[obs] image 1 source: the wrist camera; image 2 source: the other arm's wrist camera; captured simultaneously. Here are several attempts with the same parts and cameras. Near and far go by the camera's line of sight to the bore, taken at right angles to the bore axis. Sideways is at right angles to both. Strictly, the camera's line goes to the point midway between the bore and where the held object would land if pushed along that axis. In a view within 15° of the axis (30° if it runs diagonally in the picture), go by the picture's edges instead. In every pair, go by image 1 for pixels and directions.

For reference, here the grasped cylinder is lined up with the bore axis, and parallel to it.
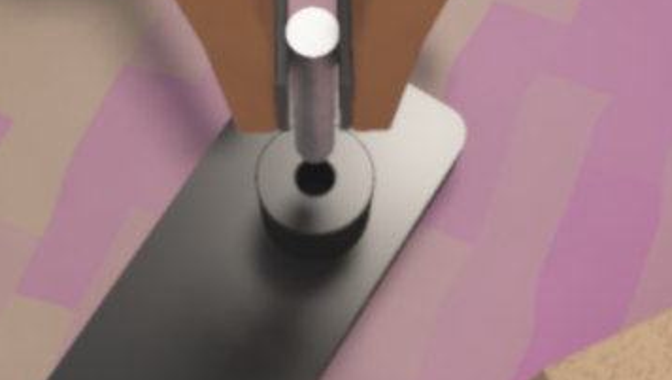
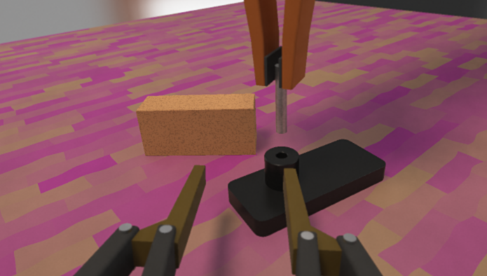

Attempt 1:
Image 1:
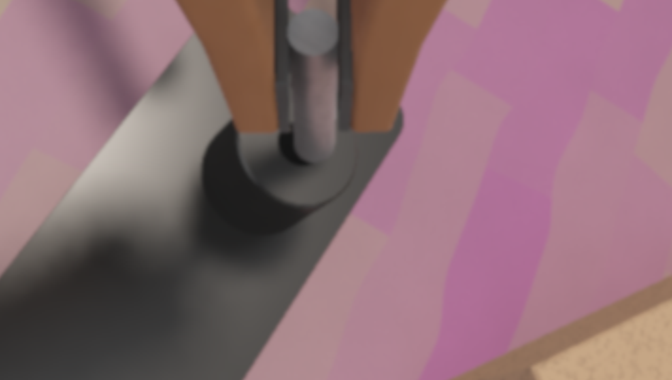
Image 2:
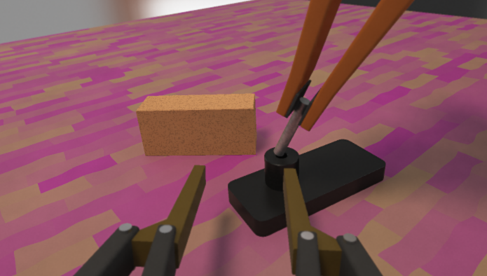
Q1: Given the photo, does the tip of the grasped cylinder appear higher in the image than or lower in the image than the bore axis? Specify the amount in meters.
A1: 0.0002 m lower
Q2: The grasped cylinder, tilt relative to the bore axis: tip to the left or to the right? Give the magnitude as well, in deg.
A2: 24° right

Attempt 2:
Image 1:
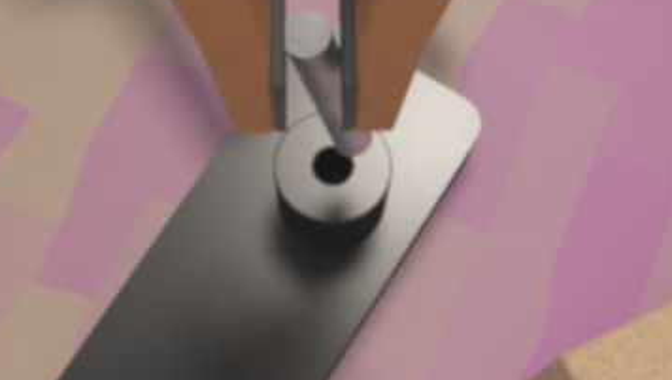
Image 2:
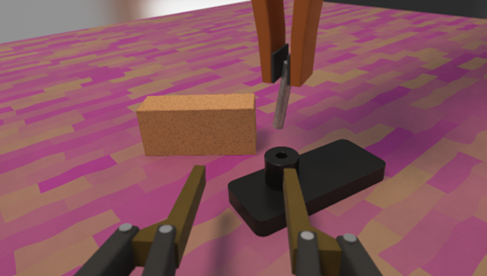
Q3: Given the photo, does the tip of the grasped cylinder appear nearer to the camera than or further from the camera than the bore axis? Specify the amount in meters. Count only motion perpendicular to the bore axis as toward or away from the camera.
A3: 0.0014 m nearer
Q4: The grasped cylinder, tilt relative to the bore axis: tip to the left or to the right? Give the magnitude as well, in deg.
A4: 10° right

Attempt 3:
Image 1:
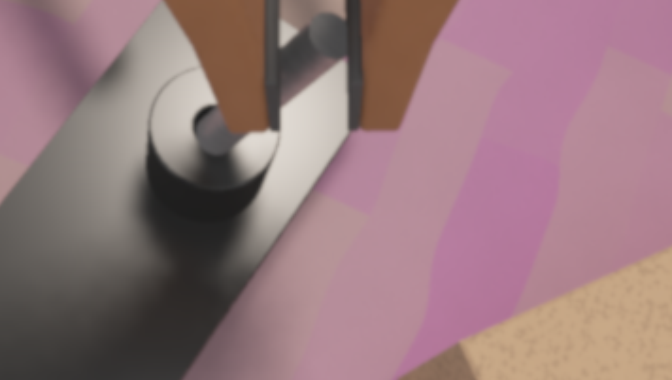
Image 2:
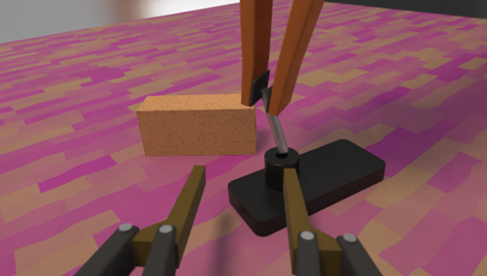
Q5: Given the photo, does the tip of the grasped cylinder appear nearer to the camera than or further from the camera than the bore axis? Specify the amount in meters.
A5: 0.0023 m nearer
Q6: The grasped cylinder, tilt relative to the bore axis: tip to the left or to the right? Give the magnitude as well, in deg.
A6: 16° left

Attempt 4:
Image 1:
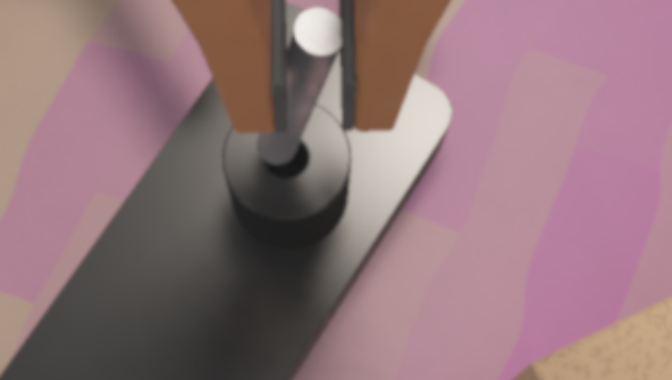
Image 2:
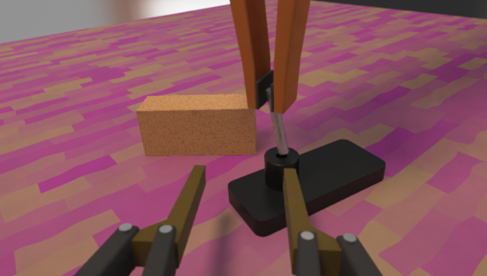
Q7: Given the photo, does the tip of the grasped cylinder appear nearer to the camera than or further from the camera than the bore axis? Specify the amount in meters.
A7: 0.0009 m further
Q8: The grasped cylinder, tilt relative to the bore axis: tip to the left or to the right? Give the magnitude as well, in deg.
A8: 10° left

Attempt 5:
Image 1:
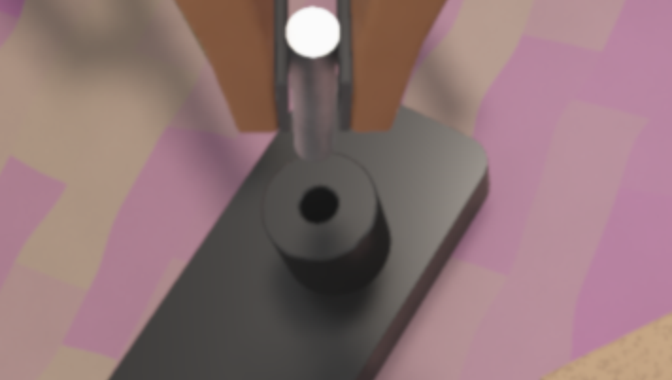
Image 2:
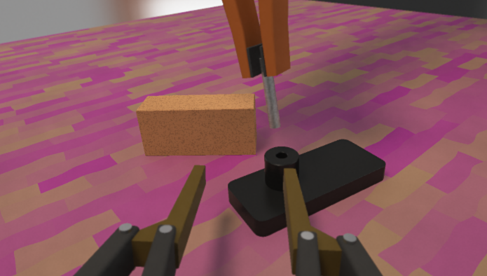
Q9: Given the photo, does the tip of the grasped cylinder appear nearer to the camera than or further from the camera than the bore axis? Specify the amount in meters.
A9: 0.0005 m further
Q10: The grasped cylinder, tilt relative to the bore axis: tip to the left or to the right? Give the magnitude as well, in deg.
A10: 7° left
